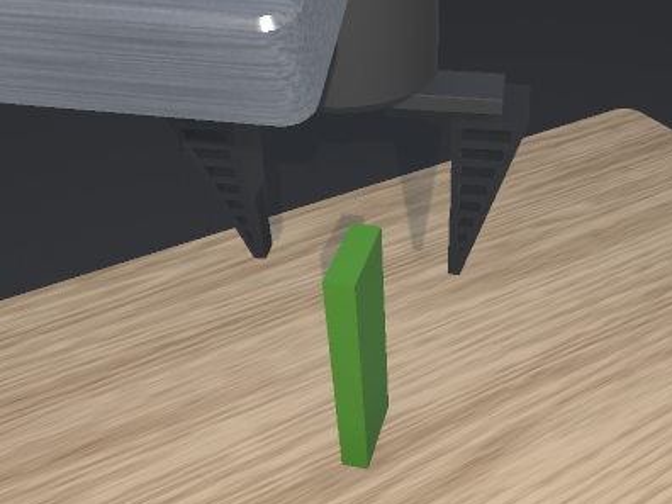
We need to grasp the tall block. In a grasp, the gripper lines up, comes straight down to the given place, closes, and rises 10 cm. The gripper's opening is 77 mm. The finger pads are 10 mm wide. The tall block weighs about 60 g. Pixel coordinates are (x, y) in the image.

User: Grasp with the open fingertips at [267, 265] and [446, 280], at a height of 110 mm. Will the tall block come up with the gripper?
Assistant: Yes.
